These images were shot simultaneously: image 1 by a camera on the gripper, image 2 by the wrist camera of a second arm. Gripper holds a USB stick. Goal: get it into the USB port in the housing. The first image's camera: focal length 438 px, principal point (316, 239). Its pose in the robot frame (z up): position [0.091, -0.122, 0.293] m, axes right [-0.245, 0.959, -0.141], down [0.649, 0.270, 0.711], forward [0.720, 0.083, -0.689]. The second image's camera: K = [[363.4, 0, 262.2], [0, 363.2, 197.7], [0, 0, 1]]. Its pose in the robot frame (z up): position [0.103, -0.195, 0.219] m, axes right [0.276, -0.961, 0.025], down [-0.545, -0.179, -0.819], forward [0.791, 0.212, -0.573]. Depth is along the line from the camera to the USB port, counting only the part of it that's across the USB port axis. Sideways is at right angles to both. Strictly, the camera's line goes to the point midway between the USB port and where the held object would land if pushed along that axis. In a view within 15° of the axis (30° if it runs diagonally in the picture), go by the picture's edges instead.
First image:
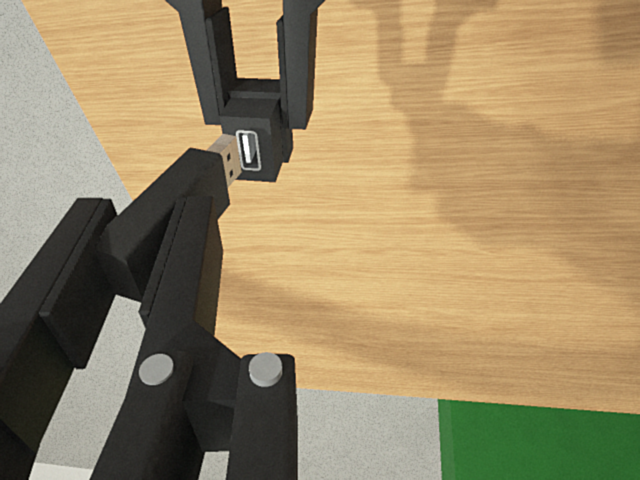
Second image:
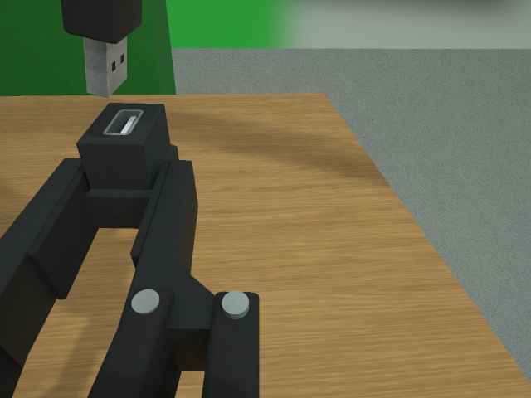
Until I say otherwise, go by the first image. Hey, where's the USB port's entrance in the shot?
(248, 151)

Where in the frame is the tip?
(232, 153)

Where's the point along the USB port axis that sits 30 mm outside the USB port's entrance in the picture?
(220, 210)

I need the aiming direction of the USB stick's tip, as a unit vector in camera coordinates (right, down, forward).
[0.34, -0.65, 0.68]

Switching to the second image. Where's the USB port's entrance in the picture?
(124, 121)

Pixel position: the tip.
(108, 85)

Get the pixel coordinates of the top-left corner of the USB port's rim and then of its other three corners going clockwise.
(121, 110), (141, 111), (127, 133), (105, 133)

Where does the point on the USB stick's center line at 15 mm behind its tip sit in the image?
(105, 12)

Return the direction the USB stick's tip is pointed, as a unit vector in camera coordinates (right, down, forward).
[-0.22, 0.77, 0.60]

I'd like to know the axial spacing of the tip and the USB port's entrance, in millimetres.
11.9 mm

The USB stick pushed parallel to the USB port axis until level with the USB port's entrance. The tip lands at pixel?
(120, 133)

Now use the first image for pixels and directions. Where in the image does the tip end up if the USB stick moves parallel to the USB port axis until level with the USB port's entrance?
(243, 132)

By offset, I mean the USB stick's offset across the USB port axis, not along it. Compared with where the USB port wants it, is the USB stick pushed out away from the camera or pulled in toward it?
Pulled in

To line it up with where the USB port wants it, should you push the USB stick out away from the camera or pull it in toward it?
Push out

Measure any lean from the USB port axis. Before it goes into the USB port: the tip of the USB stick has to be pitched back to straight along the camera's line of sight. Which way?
Away from the lens

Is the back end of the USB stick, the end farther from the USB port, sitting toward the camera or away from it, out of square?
Away from it

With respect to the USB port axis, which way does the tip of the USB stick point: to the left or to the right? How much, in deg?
Right, 10°
